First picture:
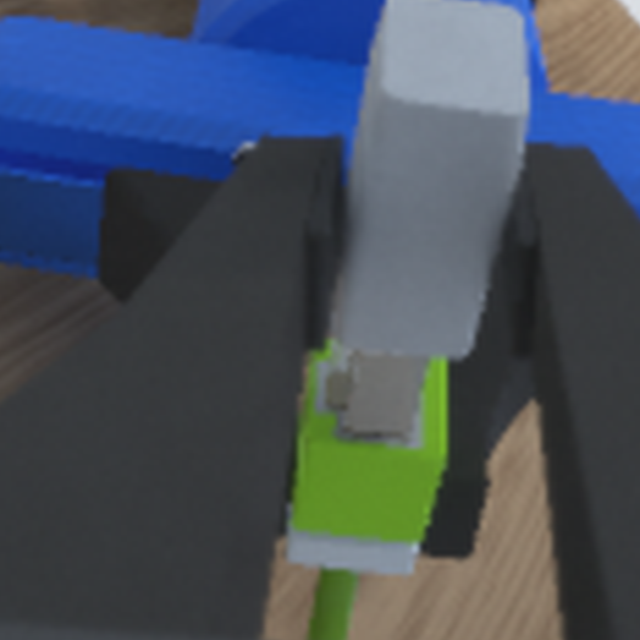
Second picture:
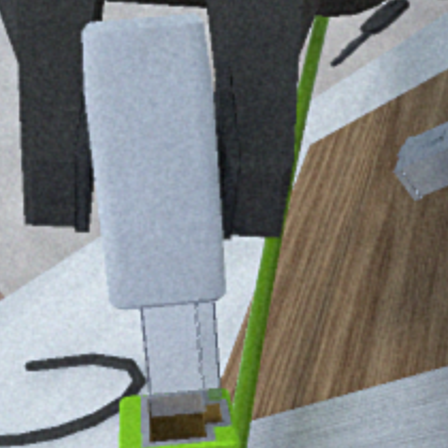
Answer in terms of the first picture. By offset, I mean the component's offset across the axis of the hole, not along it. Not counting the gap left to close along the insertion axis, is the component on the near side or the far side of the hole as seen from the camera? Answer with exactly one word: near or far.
near
